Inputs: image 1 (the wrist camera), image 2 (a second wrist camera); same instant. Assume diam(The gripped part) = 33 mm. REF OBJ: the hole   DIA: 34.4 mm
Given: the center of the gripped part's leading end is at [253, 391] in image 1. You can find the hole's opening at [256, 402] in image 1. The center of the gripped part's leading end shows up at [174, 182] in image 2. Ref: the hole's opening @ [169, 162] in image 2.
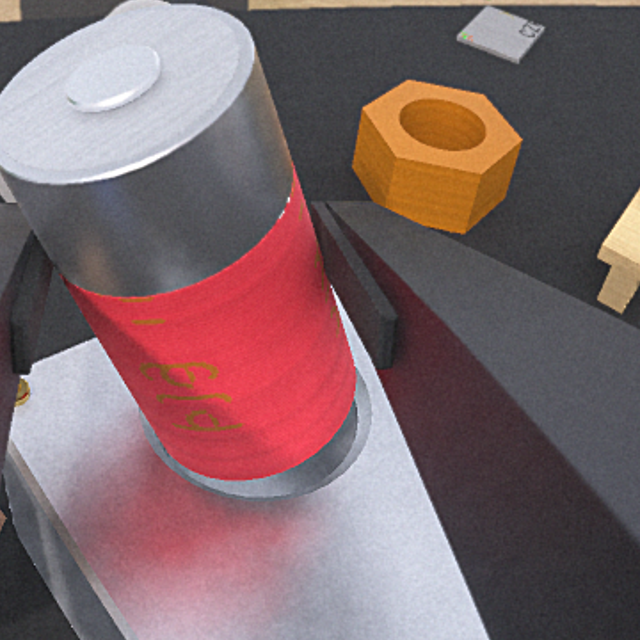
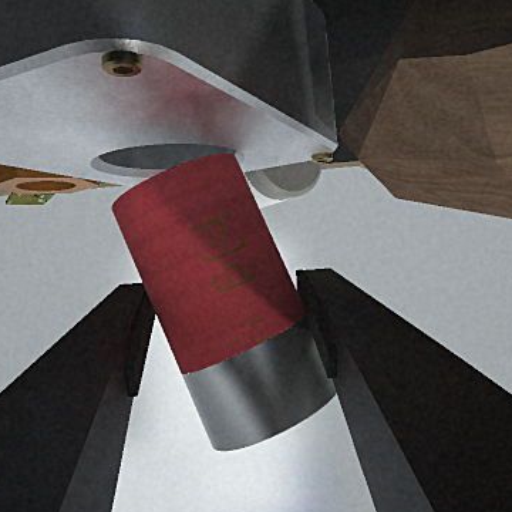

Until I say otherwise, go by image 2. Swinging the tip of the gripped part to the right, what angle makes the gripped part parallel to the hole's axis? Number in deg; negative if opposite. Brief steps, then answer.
Tip at [174, 182]
50 mm back along its center line: [257, 371]
If it were straight, that would be at [186, 390]
The difference has a component of 71.8 px to the right
At about 4.23 px/mm, that's 71.8 / 4.23 = 17.0 mm
Its rear end leans asin(17.0 / 50) = 20° that way, so its tip points to the left
Final answer: 20
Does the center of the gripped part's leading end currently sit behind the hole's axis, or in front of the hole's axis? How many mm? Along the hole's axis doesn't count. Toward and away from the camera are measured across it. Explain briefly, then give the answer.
Image 2: tip at [174, 182], hole at [169, 162]
Image 1: tip at [253, 391], hole at [256, 402]
Let g be the gap along the axis, d the offset away from image 2's camera, and s the offset to the right in image 2
s ≈ 1.0 mm
In image 2 it looks 4.9 mm out along the axis: 0.98 g + 0.22 d = 4.9
In image 1 it looks 1.6 mm out along the axis: 0.62 g + 0.78 d - 0.1 s = 1.6
Solving: g = 5.5 mm, d = -2.2 mm
Final answer: 2.2 mm in front
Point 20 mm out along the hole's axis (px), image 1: [268, 319]
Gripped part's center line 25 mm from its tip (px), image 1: [207, 288]
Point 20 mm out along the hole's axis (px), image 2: [173, 241]
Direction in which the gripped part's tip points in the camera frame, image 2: [-0.41, -0.90, 0.11]
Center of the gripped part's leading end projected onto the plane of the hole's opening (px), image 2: [173, 160]
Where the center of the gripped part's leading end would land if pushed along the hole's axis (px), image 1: [250, 412]
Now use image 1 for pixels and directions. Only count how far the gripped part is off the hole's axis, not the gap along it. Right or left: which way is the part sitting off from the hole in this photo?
left
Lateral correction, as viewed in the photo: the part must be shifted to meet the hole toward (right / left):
Right
